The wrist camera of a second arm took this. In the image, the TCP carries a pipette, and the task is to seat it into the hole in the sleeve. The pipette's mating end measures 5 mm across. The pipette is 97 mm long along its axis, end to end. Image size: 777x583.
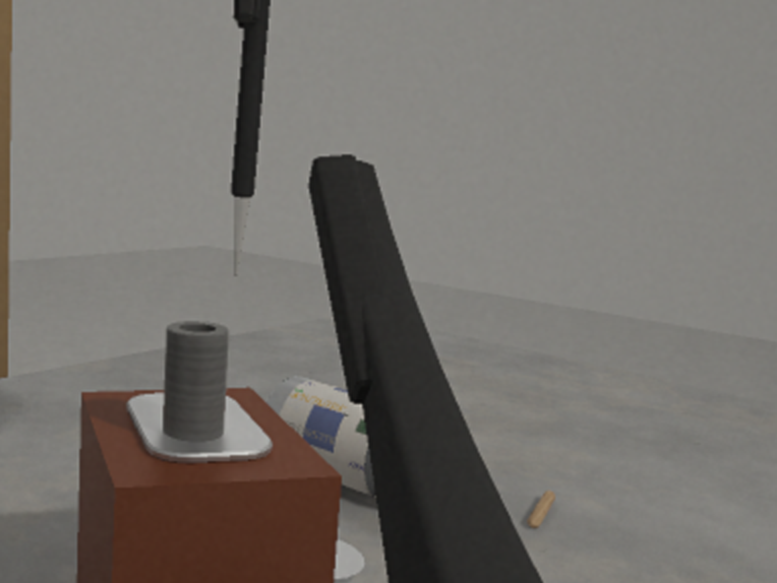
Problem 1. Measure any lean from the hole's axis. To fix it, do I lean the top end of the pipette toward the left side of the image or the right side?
Left side

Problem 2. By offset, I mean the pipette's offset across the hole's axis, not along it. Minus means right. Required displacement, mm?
11 mm

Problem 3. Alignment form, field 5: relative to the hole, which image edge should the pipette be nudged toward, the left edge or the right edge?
Left edge
